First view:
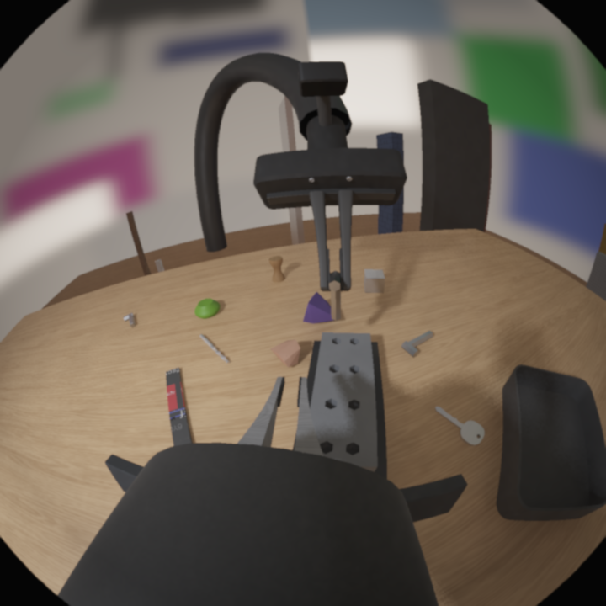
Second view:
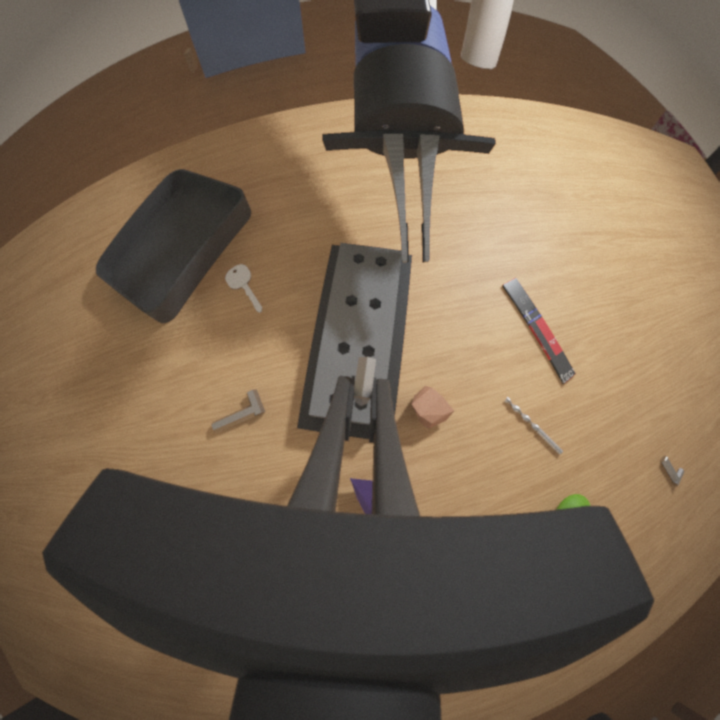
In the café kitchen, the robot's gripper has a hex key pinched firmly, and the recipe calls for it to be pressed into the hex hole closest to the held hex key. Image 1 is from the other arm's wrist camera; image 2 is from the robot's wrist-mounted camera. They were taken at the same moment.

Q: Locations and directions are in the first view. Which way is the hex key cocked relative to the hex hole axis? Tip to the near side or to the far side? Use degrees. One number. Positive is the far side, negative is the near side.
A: 0
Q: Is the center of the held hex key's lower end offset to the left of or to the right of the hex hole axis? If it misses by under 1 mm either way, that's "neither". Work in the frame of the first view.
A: neither
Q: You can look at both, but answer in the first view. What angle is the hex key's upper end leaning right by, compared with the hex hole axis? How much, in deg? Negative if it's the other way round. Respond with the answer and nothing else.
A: 0
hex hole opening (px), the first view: (336, 340)
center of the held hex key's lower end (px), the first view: (336, 317)
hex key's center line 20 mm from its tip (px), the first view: (335, 299)
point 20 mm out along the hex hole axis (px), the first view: (336, 325)
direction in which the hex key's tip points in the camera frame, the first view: [0.09, 0.85, 0.53]
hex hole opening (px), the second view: (361, 403)
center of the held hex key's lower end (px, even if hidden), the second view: (361, 398)
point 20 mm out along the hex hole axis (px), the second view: (361, 400)
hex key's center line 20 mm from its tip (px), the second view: (362, 393)
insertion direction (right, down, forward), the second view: [0.00, 0.24, 0.97]
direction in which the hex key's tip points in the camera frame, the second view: [-0.01, 0.24, 0.97]
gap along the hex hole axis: 28.7 mm
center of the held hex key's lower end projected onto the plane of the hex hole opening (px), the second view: (361, 403)
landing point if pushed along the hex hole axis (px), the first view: (336, 341)
